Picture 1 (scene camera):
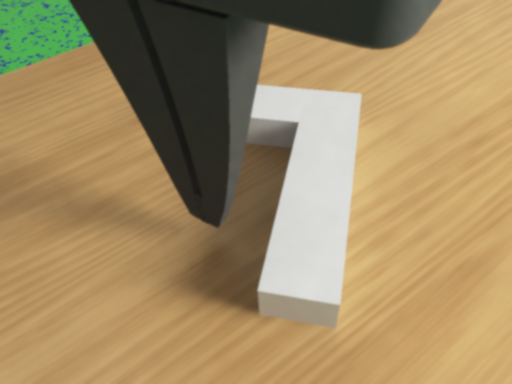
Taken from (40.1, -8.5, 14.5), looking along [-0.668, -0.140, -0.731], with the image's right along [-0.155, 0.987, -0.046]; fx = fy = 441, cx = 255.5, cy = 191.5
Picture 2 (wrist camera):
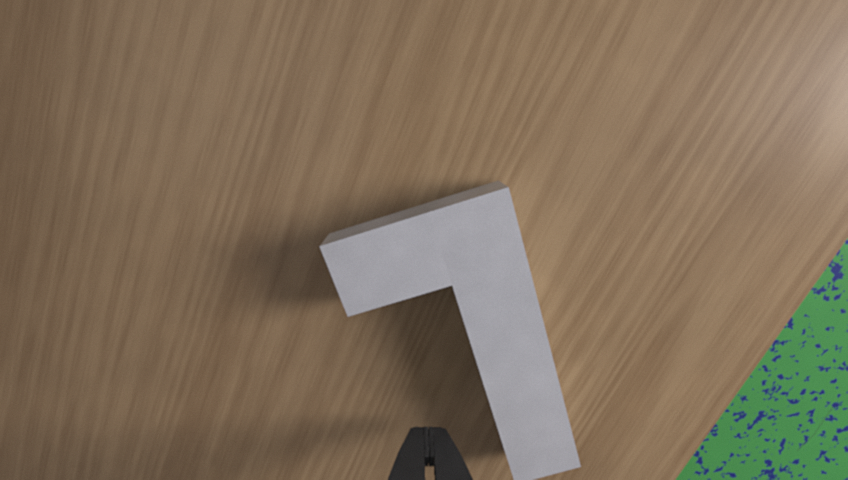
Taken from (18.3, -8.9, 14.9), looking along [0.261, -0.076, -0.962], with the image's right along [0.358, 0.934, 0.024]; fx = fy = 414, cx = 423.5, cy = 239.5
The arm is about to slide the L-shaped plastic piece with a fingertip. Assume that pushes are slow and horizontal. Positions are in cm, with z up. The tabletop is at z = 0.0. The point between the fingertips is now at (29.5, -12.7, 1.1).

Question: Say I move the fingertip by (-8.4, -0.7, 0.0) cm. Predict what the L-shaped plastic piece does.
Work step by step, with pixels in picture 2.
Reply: The push goes from (427, 431) to (323, 249).
In picture 2, it goes mostly up.
The center of mass is at (479, 321).
The push's line passes left of the center of mass.
Pushing up, left of the center of mass, turns it clockwise.
Answer: It slides, and turns clockwise by about 20° (seen from above).

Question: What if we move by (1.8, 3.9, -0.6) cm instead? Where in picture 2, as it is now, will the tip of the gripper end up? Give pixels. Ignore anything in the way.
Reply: (530, 424)
